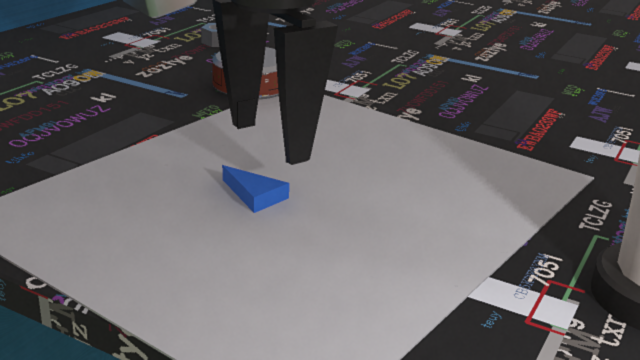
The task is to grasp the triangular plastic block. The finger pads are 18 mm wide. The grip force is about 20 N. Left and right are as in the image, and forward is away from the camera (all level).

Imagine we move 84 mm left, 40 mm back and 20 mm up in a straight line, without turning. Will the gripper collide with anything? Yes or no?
No
